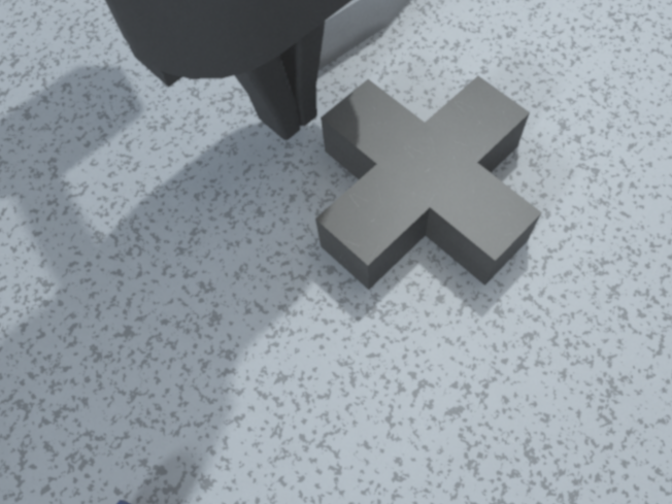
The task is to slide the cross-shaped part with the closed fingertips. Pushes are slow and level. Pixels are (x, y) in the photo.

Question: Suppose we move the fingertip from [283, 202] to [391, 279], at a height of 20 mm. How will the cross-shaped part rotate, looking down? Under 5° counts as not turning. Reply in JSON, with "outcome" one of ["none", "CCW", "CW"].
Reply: {"outcome": "CCW"}
